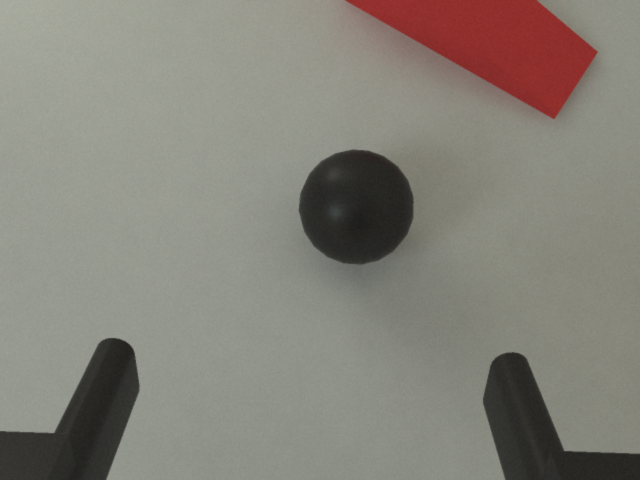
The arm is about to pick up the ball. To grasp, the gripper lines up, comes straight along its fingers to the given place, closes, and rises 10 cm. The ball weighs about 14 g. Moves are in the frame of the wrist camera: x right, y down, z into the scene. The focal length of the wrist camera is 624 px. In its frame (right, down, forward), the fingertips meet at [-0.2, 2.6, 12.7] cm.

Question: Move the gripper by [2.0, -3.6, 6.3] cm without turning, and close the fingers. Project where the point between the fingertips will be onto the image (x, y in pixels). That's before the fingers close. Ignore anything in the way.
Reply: [379, 208]

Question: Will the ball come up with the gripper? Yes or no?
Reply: Yes
